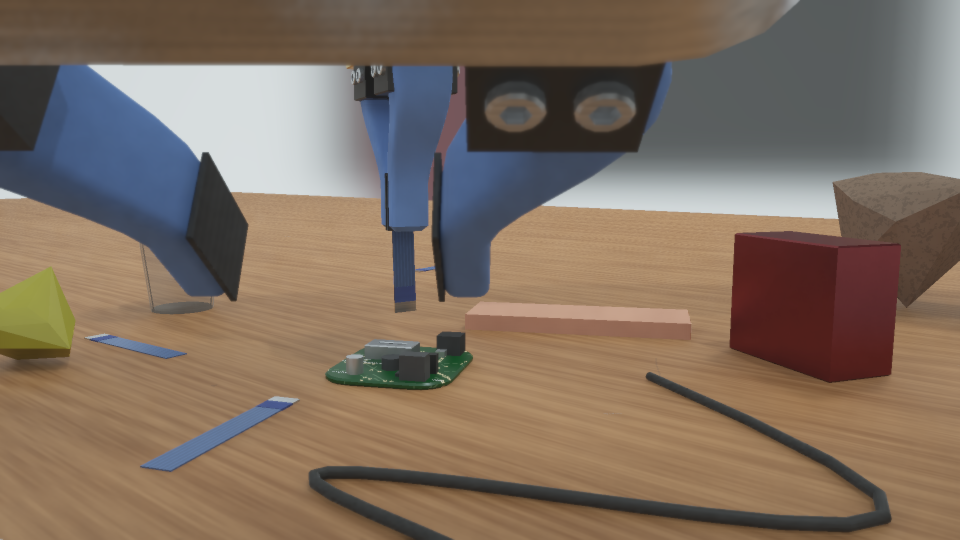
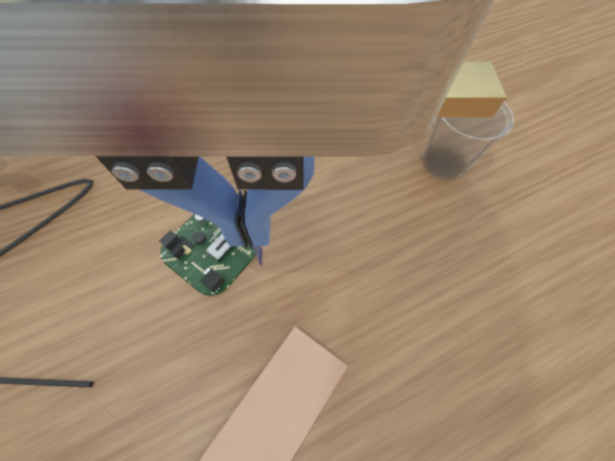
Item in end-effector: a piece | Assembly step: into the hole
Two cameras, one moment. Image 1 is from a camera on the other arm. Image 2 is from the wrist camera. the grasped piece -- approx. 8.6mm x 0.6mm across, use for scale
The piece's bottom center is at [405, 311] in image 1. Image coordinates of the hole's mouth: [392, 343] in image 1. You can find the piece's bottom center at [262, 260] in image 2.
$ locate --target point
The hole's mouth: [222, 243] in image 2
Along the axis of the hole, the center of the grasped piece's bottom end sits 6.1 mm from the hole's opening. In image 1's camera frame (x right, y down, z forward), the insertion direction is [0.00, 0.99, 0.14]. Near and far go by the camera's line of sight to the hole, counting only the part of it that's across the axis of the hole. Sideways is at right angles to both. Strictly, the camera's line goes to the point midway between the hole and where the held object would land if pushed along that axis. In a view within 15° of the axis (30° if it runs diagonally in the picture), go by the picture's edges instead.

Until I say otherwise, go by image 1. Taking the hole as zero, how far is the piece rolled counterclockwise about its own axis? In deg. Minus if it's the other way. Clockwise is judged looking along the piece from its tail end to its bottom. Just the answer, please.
+37

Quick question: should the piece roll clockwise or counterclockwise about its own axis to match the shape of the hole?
clockwise

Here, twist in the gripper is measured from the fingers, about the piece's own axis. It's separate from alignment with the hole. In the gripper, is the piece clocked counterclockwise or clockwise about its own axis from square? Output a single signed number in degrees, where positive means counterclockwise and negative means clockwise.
+1

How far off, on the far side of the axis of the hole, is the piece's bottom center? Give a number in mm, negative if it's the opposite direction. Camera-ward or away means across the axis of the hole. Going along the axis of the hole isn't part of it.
+26.8

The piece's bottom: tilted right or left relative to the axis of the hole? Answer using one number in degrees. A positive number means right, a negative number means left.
+1

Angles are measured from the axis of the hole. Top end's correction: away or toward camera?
away

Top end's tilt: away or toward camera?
toward

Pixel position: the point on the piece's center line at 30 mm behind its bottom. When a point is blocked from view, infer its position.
[402, 235]

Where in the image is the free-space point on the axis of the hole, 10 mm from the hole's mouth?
[391, 315]

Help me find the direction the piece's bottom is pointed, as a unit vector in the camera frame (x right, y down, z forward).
[0.02, 0.98, 0.18]

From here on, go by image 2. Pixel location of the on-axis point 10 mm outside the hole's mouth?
[217, 235]

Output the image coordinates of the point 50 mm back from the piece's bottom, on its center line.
[242, 208]

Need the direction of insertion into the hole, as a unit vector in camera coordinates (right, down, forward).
[0.00, 0.44, 0.90]

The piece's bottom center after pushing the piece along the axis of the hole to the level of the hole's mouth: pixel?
[264, 264]

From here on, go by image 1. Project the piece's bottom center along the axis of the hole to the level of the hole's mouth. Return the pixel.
[405, 326]
